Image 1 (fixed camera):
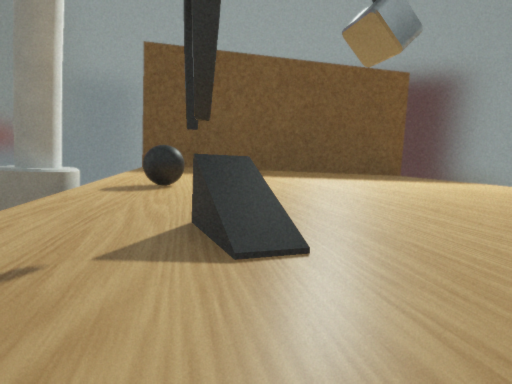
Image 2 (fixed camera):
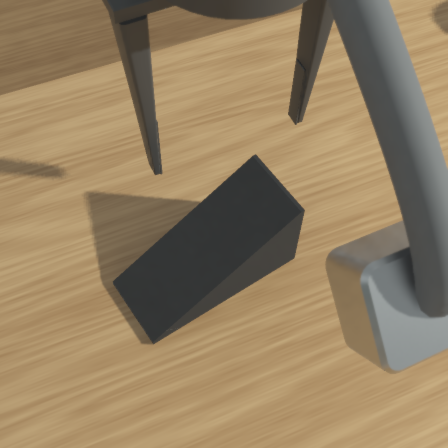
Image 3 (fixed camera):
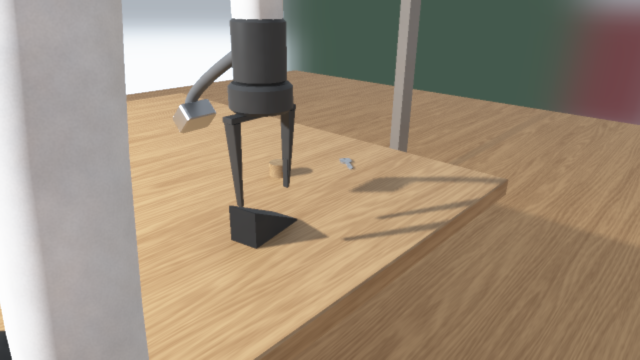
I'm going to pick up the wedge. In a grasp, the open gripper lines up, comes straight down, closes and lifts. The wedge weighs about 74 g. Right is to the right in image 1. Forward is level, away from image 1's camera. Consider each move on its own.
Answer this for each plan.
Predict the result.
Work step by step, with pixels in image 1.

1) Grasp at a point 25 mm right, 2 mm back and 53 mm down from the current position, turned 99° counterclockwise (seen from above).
Open fingertips: [178, 216] and [281, 213]
Their height above the table: 9 mm
Way in: clear.
The fingers overlap it by 25 mm from their tips.
Width at the pads: 38 mm
Once gripped, the pads press on it head-on.
Weight: about 74 g
Center of mass: [234, 205], 3 mm horizontally from the middle of where it's gripped
The pads can hold that.
Answer: It's held firmly, and lifts cleanly.

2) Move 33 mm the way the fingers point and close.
Open fingertips: [191, 176] and [199, 185]
Their height above the table: 29 mm
Way in: clear.
The fingers overlap it by 16 mm from their tips.
They meet a corner or a slope.
That's too steep for friction to hold.
Answer: It slips out as the fingers close.

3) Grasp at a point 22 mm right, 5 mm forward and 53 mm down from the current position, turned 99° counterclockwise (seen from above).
Open fingertips: [176, 213] and [276, 210]
Their height above the table: 10 mm
Way in: clear.
The fingers overlap it by 28 mm from their tips.
Width at the pads: 38 mm
Once gripped, the pads press on it head-on.
Weight: about 74 g
Center of mass: [234, 205], 10 mm horizontally from the middle of where it's gripped
The pads can hold that.
Answer: It's held firmly, and lifts cleanly.
